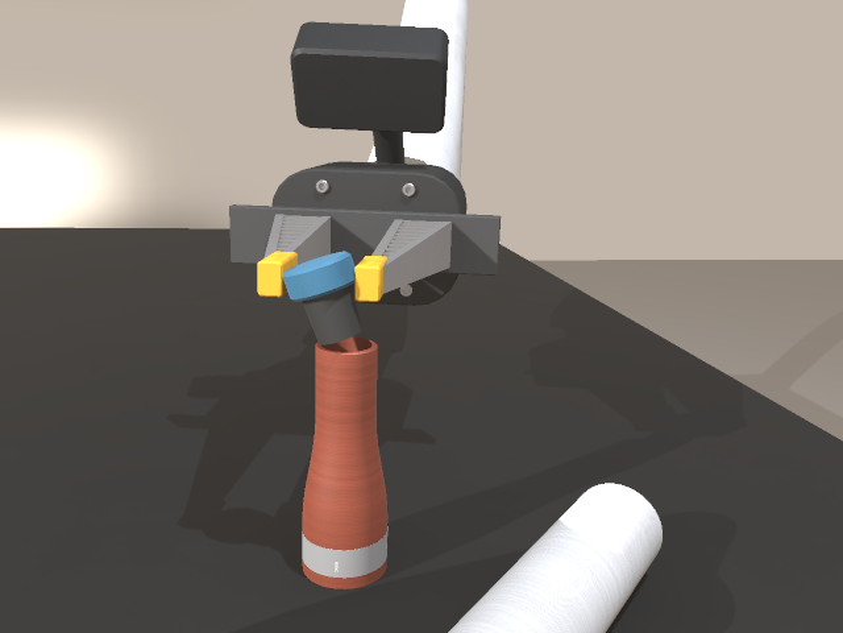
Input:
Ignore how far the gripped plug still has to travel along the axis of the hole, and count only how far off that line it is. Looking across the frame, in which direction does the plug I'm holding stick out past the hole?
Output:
To the left.
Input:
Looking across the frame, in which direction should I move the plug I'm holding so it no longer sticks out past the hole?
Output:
To the right.
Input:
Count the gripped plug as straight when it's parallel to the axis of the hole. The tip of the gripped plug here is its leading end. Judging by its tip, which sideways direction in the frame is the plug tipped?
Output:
Right
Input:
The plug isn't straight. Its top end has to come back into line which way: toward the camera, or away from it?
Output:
toward
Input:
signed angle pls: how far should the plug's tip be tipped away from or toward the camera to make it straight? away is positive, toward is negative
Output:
+3°
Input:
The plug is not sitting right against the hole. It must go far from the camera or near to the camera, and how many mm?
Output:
Far from the camera, by 4.0 mm.
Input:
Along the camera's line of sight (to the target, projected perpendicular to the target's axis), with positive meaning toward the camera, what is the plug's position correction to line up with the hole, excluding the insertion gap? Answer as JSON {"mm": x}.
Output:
{"mm": -4.0}
